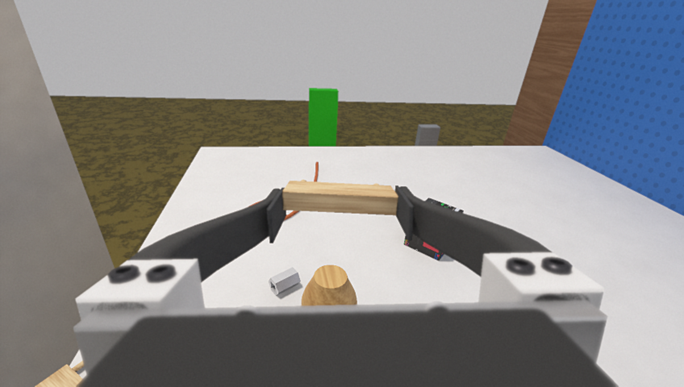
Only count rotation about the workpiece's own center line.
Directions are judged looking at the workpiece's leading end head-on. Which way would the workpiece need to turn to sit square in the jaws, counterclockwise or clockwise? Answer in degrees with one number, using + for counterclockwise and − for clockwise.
-4
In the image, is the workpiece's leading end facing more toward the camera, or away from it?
Away
